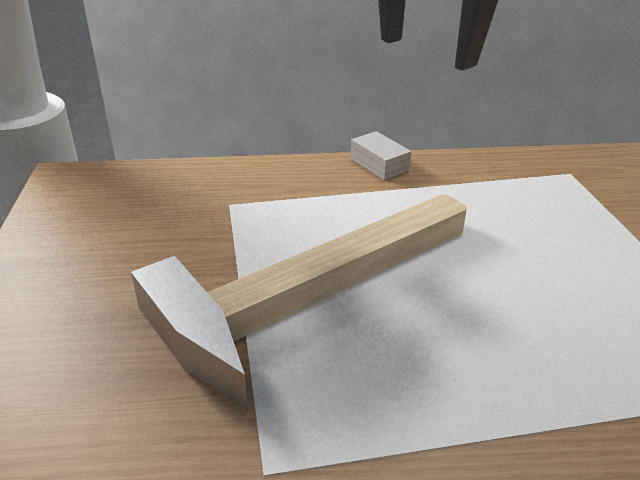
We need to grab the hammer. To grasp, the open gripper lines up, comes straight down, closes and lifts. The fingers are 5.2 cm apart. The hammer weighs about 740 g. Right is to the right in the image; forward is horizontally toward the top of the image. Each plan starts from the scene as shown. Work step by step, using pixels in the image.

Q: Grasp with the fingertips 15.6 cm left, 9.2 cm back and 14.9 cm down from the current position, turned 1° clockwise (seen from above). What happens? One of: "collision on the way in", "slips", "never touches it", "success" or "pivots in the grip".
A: Open fingertips: [138, 328] and [177, 379]
Their height above the table: 1.2 cm
Way in: clear.
Between the pads: nothing. They close 0.4 cm to the side of it.
Answer: never touches it

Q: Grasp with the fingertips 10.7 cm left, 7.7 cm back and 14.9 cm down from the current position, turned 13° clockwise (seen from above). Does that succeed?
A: Open fingertips: [228, 311] and [257, 365]
Their height above the table: 1.1 cm
Way in: a finger hits the hammer at [233, 296].
Answer: No.

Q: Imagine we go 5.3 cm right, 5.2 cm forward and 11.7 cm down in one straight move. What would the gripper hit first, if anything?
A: Path of the gripper's tip: [426, 53] to [471, 185]
Height above the table: 16.1 cm to 4.3 cm
Nothing is in the way.
Answer: Nothing
